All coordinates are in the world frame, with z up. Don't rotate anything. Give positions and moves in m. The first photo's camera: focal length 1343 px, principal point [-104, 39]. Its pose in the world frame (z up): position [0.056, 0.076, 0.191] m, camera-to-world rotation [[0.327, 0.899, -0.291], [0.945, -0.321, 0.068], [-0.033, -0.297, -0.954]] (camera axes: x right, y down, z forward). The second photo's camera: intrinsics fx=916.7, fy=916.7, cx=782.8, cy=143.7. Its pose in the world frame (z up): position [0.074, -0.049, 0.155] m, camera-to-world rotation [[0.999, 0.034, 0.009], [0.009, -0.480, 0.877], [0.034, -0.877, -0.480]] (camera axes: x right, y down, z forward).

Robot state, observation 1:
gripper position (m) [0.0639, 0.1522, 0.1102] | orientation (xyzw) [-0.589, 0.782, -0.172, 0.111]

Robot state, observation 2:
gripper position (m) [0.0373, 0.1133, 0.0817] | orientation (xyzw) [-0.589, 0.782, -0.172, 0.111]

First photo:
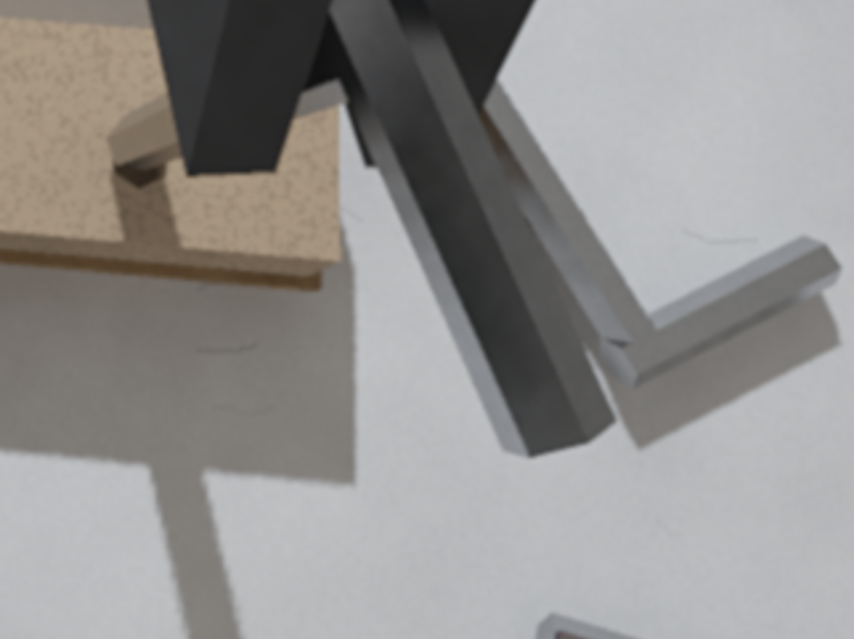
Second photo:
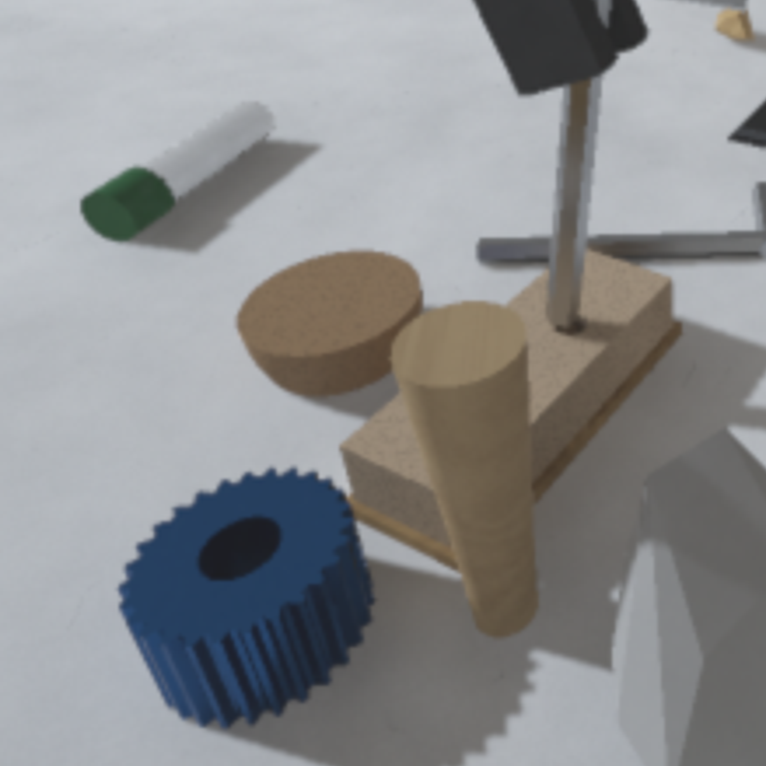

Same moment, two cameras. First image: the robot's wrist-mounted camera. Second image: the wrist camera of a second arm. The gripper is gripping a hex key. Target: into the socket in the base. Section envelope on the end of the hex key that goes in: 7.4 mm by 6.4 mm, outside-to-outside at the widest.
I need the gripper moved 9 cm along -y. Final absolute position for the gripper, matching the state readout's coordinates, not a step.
[0.0373, 0.0233, 0.0817]
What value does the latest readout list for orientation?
[-0.589, 0.782, -0.172, 0.111]
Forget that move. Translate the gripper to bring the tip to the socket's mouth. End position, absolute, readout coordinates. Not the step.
[0.0391, 0.1139, 0.0794]
